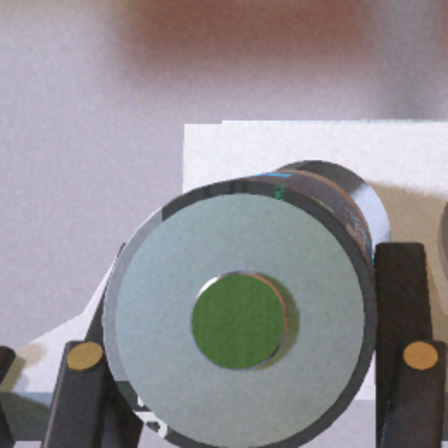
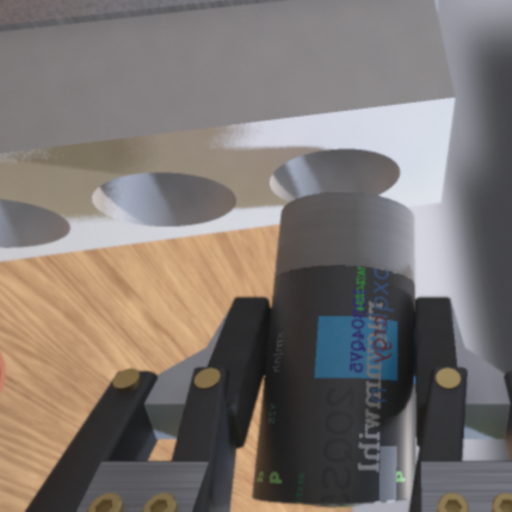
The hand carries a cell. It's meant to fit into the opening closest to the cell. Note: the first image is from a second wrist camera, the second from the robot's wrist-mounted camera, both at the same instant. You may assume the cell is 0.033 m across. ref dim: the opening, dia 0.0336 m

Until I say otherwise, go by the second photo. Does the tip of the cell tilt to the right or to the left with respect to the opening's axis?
right

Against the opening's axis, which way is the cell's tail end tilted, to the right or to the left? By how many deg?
8° left

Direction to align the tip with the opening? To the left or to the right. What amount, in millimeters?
2 mm left

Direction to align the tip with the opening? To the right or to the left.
left

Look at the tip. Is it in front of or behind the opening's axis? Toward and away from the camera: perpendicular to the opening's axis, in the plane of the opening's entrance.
in front
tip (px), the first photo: [289, 253]
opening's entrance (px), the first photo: [312, 239]
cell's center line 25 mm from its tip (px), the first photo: [274, 273]
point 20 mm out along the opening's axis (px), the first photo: [289, 251]
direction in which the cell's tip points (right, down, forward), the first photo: [0.00, 0.08, 1.00]
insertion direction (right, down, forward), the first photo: [0.14, 0.09, 0.99]
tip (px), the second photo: [348, 217]
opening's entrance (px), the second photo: [336, 180]
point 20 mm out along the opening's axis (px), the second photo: [343, 253]
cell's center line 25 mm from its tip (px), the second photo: [343, 318]
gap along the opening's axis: 11 mm
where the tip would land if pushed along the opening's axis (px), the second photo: [344, 176]
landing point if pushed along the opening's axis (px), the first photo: [302, 246]
